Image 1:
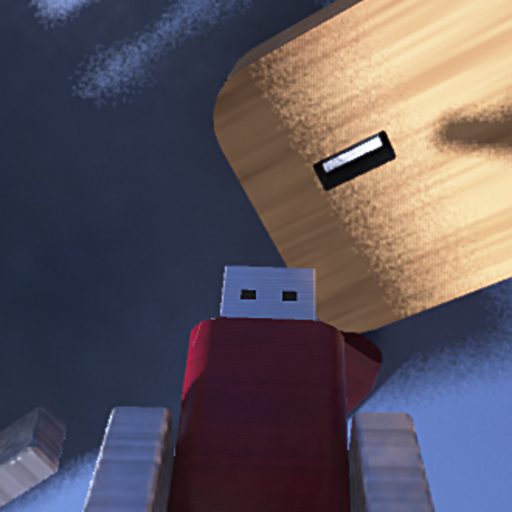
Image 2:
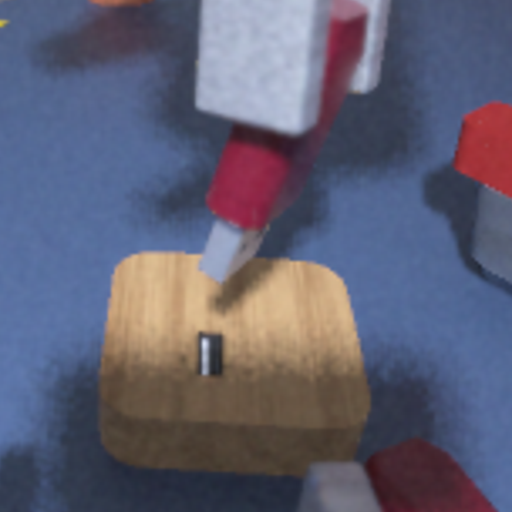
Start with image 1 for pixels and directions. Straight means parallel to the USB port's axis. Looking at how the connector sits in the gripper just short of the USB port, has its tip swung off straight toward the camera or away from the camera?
Its tip has swung 13° toward the camera.
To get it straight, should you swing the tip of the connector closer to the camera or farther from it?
farther
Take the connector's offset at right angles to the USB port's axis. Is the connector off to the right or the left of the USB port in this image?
The left
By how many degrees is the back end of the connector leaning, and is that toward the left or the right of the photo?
5°, toward the right.
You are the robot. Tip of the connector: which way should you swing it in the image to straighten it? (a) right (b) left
a
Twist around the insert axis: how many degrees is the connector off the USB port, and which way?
30°, clockwise
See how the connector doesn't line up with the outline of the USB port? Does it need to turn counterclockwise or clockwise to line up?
counterclockwise
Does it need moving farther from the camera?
No.
